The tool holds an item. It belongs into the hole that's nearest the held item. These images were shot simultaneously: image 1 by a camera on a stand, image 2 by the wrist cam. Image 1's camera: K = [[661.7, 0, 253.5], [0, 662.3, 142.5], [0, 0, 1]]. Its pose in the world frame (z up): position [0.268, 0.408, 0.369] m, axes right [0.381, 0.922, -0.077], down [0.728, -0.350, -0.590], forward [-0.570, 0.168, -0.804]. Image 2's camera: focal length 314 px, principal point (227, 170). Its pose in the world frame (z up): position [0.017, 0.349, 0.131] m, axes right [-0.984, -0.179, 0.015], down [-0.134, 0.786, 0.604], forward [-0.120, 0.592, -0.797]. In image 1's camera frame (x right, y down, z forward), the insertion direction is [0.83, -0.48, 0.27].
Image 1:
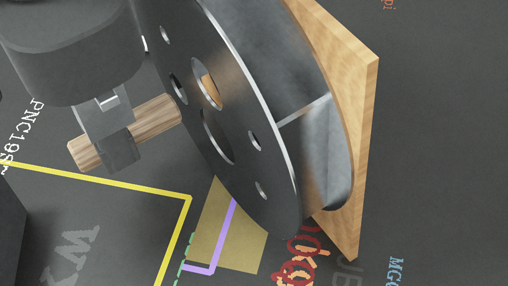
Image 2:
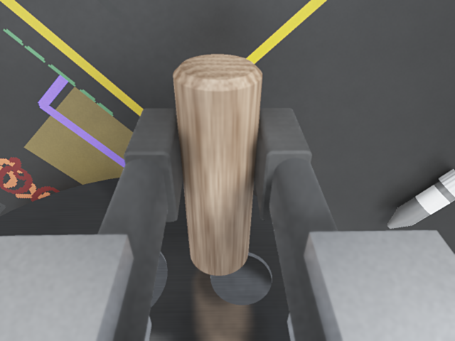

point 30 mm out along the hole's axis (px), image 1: (135, 111)

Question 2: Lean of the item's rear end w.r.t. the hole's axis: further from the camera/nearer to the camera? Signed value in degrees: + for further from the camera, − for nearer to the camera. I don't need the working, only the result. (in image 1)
0.8

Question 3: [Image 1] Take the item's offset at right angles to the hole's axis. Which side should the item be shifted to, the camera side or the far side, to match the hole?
The far side, 1.8 mm.
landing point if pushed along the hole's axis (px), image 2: (219, 266)
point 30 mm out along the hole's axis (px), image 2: (242, 218)
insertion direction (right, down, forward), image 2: [0.01, 0.80, 0.60]
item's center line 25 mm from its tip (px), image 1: (138, 125)
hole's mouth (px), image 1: (178, 88)
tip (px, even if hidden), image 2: (219, 253)
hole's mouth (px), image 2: (241, 276)

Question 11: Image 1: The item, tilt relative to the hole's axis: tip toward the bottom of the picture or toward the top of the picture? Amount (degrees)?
1.0° down
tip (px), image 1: (174, 106)
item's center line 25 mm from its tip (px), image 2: (218, 202)
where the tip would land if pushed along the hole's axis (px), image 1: (185, 100)
